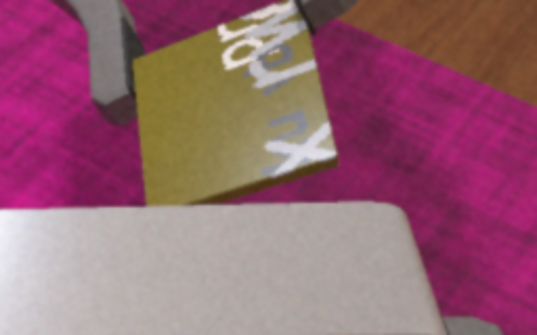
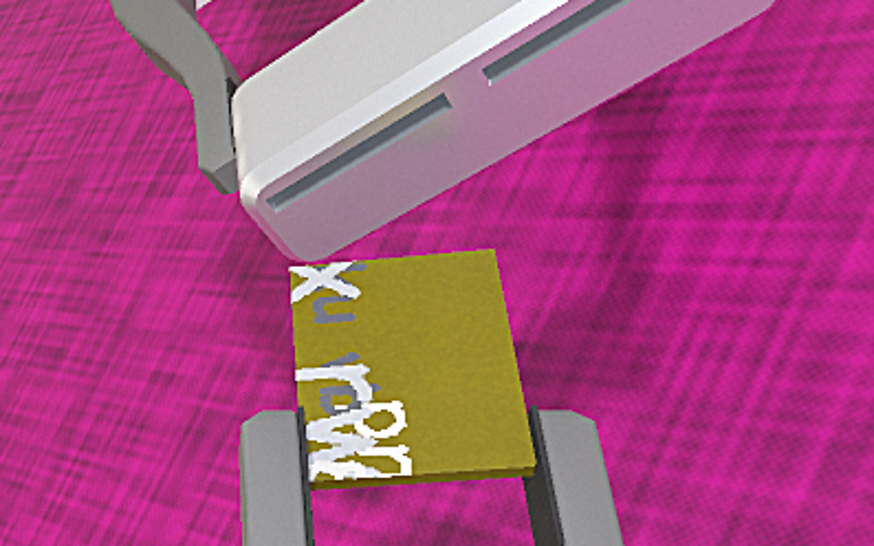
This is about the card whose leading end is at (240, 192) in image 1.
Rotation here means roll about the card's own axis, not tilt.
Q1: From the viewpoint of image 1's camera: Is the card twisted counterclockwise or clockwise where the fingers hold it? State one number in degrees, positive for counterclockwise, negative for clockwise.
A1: -8
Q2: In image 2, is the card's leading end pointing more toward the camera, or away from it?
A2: away
